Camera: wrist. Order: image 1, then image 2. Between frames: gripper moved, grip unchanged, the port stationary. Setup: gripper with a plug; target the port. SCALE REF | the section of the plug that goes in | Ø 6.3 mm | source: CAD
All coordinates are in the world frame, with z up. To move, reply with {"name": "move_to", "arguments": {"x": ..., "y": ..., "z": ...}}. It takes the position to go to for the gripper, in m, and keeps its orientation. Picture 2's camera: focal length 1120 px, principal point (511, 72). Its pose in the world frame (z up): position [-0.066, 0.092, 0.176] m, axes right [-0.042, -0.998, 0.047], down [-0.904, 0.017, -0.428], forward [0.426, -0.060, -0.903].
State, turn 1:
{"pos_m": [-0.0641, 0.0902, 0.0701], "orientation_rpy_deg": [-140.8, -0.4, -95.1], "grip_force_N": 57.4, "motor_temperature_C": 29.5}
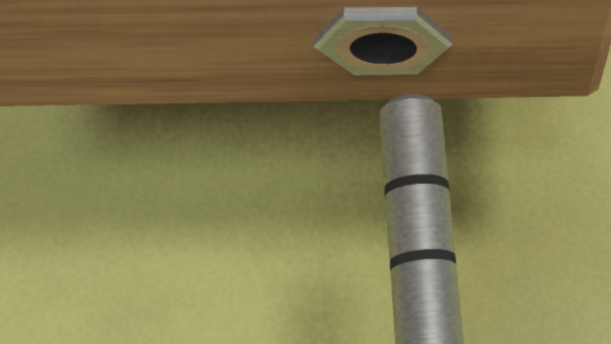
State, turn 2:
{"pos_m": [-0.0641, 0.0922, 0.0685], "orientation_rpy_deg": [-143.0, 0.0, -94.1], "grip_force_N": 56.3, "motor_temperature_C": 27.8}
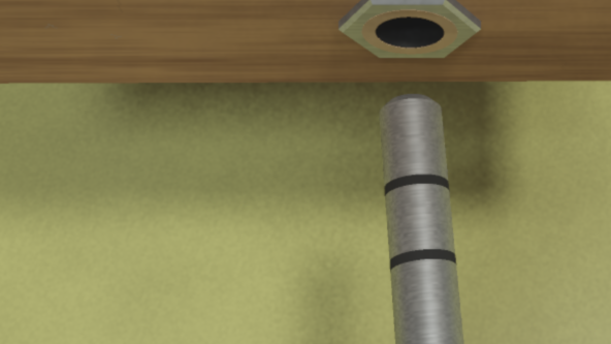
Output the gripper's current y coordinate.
0.0922
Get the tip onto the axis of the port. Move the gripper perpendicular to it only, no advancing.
{"name": "move_to", "arguments": {"x": -0.0641, "y": 0.0922, "z": 0.0713}}
